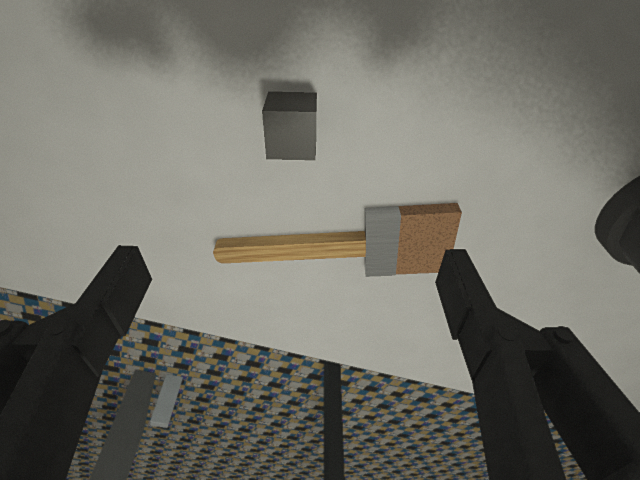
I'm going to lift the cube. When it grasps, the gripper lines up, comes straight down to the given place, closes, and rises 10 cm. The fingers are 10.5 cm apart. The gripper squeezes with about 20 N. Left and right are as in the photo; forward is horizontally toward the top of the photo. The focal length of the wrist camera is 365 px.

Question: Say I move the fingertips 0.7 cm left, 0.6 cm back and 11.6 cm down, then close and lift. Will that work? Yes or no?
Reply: Yes

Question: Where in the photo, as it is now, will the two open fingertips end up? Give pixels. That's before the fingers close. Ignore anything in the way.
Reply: (208, 133) and (381, 135)

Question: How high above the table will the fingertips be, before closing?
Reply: 2.1 cm

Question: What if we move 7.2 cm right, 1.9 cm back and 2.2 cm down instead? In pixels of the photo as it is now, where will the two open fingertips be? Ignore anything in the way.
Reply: (342, 258) and (583, 261)

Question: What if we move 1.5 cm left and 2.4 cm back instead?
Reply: (127, 305) and (388, 308)

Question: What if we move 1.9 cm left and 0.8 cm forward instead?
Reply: (84, 246) and (389, 250)

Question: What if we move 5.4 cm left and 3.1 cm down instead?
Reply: (46, 209) and (294, 212)
